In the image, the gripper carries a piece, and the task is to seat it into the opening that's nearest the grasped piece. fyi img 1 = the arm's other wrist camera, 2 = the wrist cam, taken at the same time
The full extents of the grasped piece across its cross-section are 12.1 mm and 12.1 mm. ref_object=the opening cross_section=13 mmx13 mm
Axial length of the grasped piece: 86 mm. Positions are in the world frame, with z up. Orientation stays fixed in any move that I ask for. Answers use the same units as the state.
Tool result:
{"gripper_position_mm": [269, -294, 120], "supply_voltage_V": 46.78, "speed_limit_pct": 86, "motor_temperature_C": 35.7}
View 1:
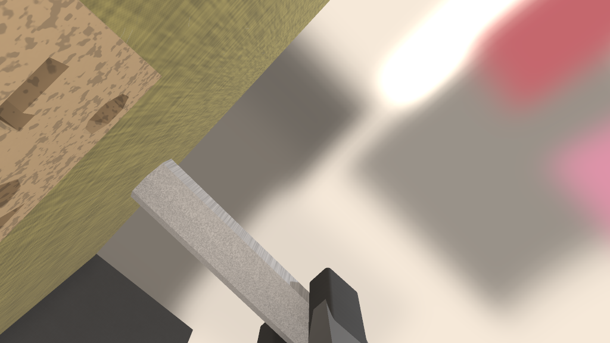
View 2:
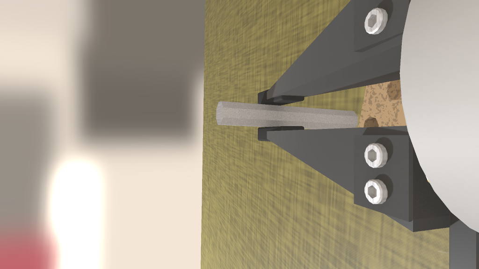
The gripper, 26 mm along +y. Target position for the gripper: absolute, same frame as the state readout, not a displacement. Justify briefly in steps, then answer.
Now at [269, -294, 120]
Move by [0, 26, 0]
x: 269 + 0 = 269
y: -294 + 26 = -268
z: 120 + 0 = 120
Final answer: [269, -268, 120]
